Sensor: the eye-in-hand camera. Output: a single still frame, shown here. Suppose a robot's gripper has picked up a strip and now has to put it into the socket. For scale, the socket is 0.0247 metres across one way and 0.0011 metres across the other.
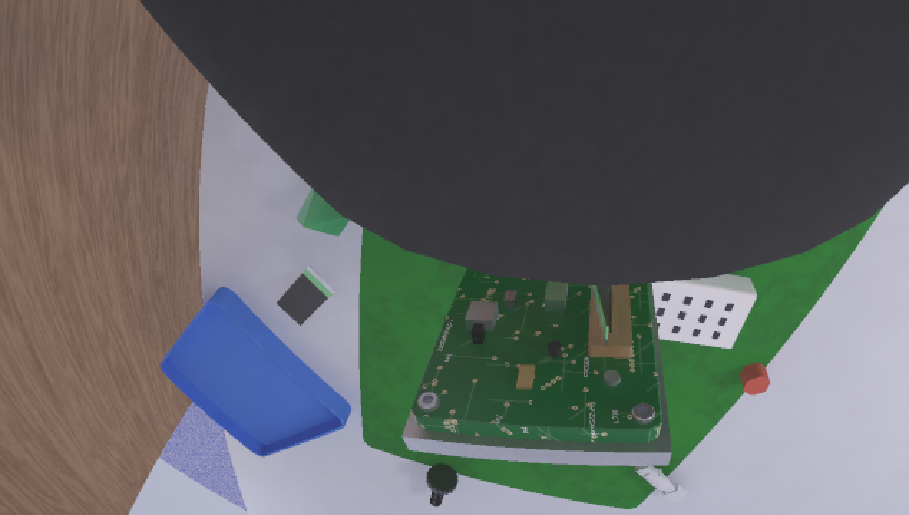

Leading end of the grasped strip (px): (599, 317)
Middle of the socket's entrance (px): (610, 307)
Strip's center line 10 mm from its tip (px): (600, 296)
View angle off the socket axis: 50.6°
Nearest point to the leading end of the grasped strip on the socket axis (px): (610, 303)
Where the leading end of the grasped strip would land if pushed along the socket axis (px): (599, 322)
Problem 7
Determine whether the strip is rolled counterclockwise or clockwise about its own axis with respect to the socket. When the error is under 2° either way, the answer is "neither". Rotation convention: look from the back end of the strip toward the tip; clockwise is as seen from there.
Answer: Counterclockwise
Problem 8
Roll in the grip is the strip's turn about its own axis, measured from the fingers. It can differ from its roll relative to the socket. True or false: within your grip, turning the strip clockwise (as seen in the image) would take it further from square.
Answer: False
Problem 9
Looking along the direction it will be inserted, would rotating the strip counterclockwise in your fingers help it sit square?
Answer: No
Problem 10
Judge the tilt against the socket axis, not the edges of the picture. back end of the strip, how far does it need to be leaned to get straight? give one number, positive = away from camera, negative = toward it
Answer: +9.0°
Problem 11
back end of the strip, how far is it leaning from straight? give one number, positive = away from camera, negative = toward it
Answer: -9.0°
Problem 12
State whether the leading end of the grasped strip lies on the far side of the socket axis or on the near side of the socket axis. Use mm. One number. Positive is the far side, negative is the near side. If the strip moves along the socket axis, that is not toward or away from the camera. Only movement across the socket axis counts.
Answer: -8
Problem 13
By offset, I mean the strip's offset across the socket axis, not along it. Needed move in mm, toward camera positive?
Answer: -8 mm
